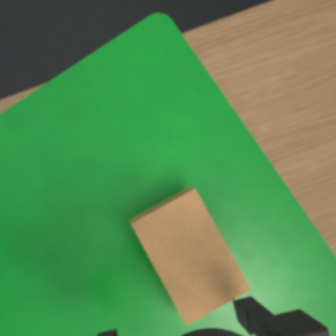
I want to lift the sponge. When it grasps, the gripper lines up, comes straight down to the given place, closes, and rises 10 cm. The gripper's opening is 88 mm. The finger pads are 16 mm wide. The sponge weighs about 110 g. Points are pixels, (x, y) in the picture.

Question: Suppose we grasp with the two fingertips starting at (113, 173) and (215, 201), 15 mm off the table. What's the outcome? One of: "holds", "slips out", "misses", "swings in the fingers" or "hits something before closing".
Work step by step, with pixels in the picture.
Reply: Way in: clear.
The fingers overlap it by 10 mm from their tips.
They meet a corner or a slope.
That's too steep for friction to hold.
Answer: slips out
